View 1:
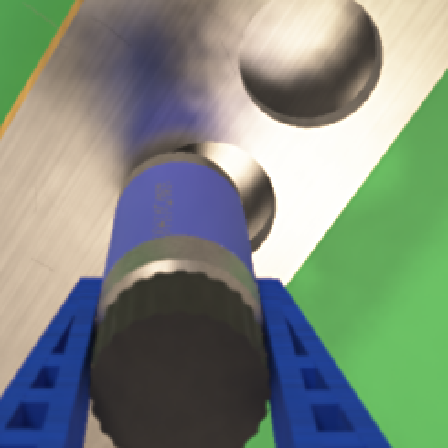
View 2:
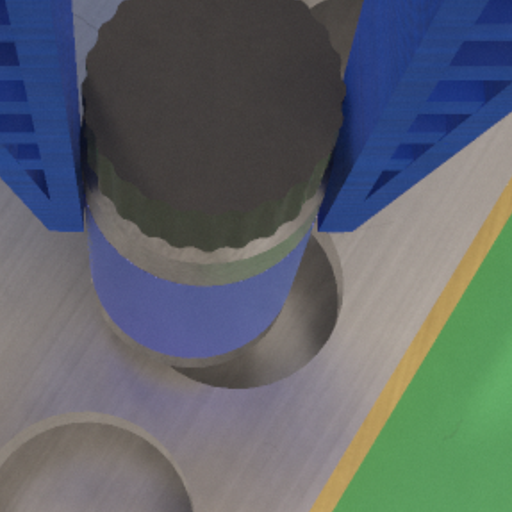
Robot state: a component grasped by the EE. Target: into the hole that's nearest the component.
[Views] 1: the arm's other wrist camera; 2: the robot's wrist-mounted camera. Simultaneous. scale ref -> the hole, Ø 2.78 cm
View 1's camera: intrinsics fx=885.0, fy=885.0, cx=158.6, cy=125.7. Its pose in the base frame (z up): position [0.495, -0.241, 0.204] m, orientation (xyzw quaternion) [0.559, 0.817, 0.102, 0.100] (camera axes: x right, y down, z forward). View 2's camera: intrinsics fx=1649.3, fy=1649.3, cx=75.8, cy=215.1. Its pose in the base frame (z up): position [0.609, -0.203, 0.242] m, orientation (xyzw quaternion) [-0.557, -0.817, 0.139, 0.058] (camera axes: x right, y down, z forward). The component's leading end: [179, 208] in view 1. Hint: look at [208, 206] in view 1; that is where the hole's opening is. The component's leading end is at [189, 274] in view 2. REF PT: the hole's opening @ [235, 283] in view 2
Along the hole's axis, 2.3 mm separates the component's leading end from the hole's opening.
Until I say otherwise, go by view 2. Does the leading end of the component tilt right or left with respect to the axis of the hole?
left

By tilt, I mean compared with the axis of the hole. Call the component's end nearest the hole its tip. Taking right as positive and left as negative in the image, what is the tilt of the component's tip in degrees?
-1.5°
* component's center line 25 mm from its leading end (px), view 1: [179, 261]
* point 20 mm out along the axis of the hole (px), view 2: [240, 240]
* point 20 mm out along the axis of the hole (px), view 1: [209, 247]

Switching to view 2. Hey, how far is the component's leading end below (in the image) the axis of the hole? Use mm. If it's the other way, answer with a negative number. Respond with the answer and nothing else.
-1
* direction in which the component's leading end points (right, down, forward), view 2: [0.03, 0.29, 0.96]
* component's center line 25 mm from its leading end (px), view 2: [197, 218]
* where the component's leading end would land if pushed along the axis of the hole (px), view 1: [179, 204]
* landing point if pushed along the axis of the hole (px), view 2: [189, 279]
